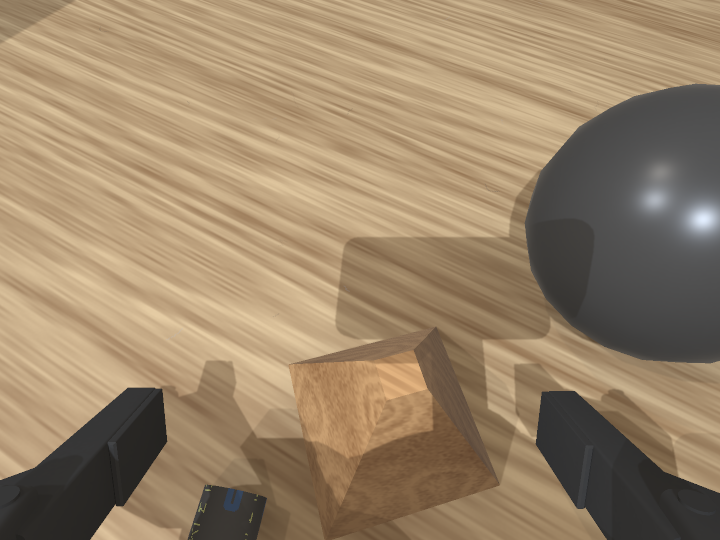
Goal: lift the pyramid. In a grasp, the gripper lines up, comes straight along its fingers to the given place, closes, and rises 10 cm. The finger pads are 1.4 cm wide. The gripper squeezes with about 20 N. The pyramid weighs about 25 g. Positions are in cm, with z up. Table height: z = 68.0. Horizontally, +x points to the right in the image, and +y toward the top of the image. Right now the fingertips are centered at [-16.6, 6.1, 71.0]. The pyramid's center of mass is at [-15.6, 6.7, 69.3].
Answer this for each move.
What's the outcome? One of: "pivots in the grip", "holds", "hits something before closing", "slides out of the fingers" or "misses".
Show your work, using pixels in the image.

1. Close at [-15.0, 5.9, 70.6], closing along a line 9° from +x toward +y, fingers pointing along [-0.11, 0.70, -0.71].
Open fingertips: [233, 460] and [590, 404]
Their height above the table: 2.6 cm
Way in: clear.
The fingers overlap it by 0.6 cm from their tips.
They meet a corner or a slope.
That's too steep for friction to hold.
Answer: slides out of the fingers
